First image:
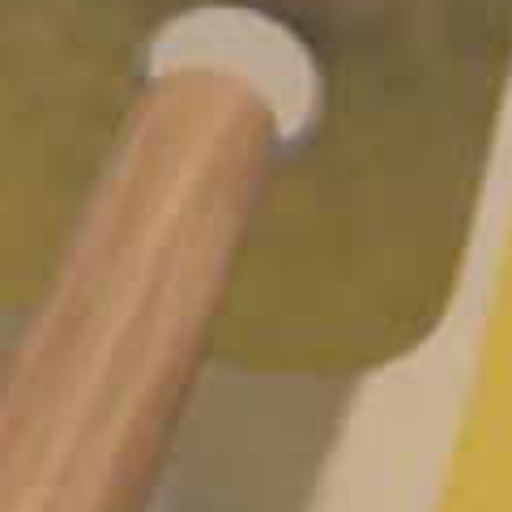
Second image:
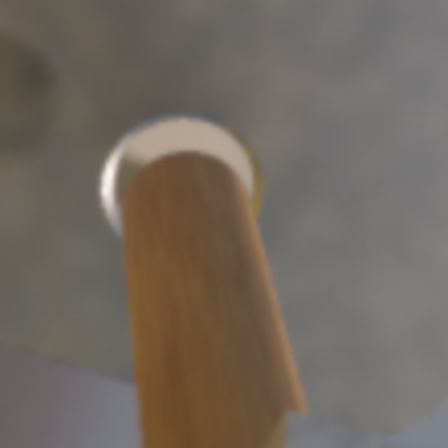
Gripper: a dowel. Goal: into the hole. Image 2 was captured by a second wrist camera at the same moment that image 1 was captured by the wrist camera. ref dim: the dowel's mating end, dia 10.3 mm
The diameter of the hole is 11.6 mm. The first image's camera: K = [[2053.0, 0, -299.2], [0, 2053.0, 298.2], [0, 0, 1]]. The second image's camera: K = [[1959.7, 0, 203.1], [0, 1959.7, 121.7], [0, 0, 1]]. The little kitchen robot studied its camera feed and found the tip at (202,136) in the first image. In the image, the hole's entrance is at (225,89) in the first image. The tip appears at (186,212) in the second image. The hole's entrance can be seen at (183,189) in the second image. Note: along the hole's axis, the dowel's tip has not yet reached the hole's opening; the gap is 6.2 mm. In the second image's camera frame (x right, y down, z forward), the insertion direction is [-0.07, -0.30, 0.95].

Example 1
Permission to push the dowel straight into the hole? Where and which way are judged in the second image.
Yes. It's lined up and straight, so slide it straight in.
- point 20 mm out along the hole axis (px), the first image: (156,242)
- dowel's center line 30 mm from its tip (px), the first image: (87,399)
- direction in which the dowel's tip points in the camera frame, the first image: [0.40, -0.55, 0.73]
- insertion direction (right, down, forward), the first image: [0.40, -0.55, 0.73]
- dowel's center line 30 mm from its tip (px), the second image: (215,379)
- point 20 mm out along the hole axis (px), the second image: (201,283)
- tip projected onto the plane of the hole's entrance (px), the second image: (181,186)
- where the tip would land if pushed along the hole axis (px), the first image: (222,91)
